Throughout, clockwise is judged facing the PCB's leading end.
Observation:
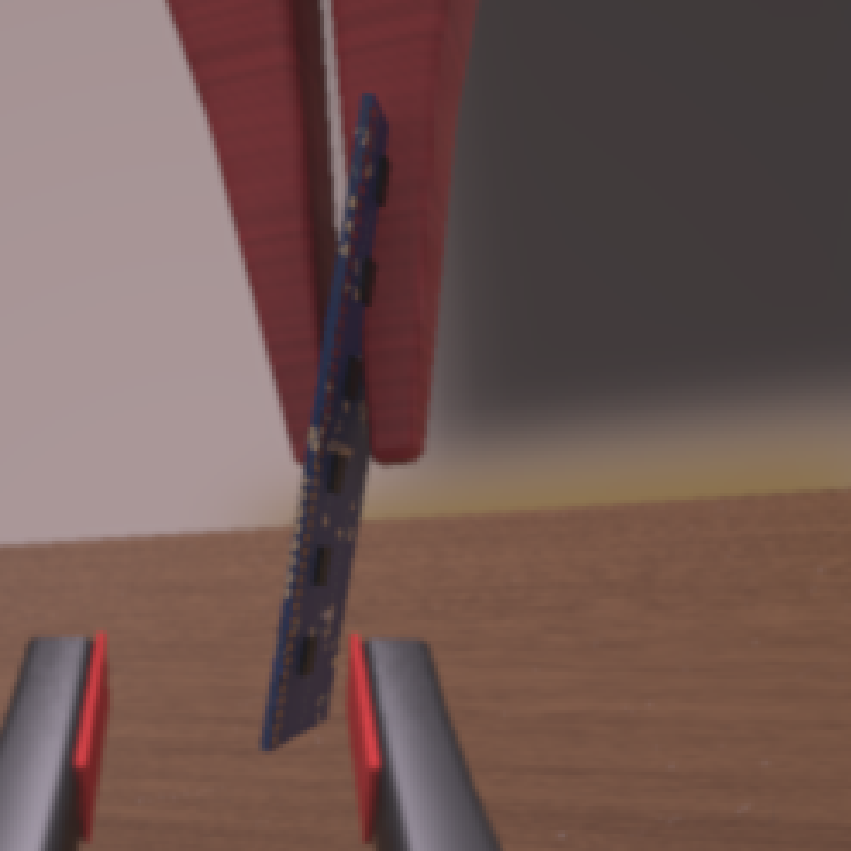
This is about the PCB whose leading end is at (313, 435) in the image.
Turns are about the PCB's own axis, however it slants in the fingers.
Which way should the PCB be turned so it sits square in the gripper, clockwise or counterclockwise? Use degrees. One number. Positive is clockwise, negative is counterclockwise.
-14
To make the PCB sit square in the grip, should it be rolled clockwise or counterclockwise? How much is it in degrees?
Counterclockwise, 14°
